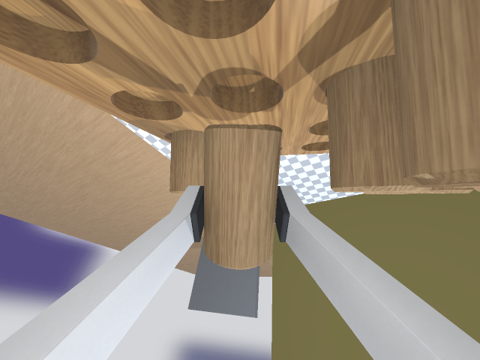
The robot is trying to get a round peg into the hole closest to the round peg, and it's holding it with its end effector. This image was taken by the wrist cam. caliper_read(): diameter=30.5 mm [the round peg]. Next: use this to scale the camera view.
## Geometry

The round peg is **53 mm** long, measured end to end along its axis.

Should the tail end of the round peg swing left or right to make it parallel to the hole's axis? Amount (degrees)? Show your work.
Leading end at (243, 127)
50 mm back along its center line: (238, 243)
If it were straight, that would be at (243, 257)
The difference has a component of 5.6 px left
At about 2.43 px/mm, that's 5.6 / 2.43 = 2.3 mm
Its tail end leans asin(2.3 / 50) = 3° that way, so its leading end points right
Answer: right, 3°
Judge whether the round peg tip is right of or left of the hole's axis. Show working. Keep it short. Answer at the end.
Leading end at (243, 127), hole at (246, 97)
Gap along the axis ≈ 16.3 mm
Pushed straight in, it lands at (243, 88)
Its miss has a component of 3.4 px left
Scale that way ≈ 2.36 px/mm
Offset = 3.4 / 2.36 = 1.4 mm
Answer: left
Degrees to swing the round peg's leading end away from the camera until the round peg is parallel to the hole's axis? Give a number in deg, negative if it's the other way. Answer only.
15
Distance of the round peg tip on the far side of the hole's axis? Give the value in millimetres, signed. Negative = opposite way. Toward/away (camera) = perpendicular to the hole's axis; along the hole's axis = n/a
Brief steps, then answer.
Leading end at (243, 127), hole at (246, 97)
Gap along the axis ≈ 16.3 mm
Pushed straight in, it lands at (243, 88)
Its miss has a component of 8.6 px toward the camera
Scale that way ≈ 1.26 px/mm
Offset = 8.6 / 1.26 = 6.8 mm
Answer: -6.8
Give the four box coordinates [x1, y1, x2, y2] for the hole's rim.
[210, 74, 283, 112]
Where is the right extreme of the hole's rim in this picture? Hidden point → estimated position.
(282, 96)
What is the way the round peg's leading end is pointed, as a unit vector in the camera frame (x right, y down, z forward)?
[0.04, -0.98, -0.18]
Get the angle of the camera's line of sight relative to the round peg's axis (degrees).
85°
